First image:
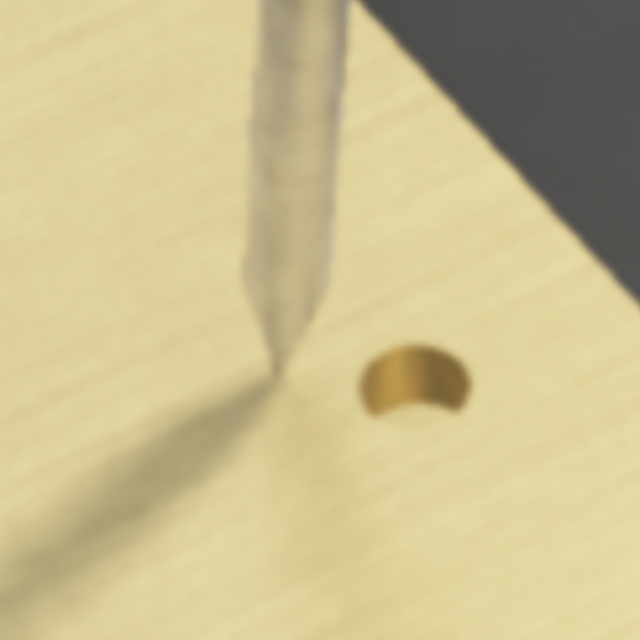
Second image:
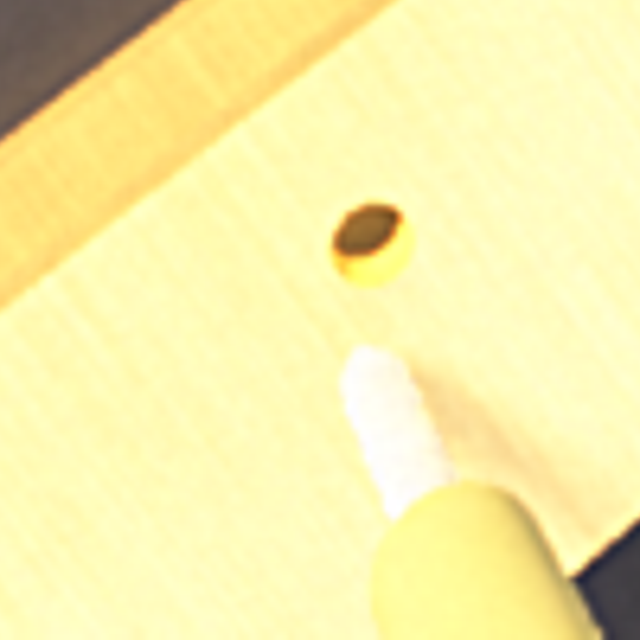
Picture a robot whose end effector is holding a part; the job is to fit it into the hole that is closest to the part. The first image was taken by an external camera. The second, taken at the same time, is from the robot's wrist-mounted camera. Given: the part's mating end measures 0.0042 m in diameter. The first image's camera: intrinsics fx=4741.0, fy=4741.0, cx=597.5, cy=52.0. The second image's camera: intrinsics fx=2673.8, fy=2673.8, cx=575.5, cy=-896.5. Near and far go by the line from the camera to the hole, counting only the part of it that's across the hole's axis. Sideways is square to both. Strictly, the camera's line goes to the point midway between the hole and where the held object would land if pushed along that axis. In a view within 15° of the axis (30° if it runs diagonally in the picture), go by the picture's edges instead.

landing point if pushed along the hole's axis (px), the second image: (359, 348)
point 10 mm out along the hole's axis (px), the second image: (399, 311)
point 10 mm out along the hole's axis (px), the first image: (407, 244)
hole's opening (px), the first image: (414, 386)
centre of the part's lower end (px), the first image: (280, 369)

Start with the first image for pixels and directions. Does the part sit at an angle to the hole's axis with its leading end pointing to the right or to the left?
left

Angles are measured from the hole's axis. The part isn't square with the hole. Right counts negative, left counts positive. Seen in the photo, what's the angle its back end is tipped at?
-5°
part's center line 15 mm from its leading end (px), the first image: (294, 153)
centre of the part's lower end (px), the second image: (359, 349)
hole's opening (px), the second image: (372, 244)
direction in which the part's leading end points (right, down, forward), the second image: [-0.23, 0.11, 0.97]
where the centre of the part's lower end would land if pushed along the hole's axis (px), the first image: (280, 372)
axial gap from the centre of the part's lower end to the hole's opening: 0.2 mm

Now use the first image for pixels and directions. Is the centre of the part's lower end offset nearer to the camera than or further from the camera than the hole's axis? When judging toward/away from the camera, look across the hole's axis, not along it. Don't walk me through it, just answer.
further

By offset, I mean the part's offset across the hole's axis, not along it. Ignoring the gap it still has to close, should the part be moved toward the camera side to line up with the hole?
Yes

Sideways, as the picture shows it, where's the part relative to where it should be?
Too far left

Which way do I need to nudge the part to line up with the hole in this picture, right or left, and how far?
Right, 6.4 mm
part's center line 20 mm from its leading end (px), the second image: (413, 471)

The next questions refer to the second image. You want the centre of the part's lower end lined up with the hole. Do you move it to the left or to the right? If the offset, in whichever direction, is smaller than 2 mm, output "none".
right
